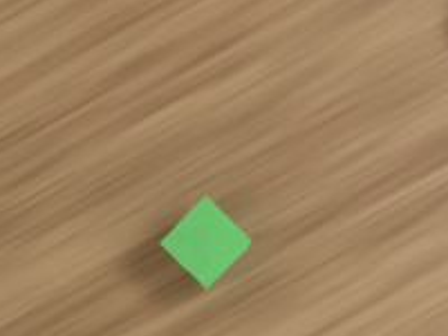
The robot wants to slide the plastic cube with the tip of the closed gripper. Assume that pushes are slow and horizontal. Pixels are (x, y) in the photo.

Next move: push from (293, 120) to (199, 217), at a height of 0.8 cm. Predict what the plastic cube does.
It slides, and turns counterclockwise by about 35° (seen from above).
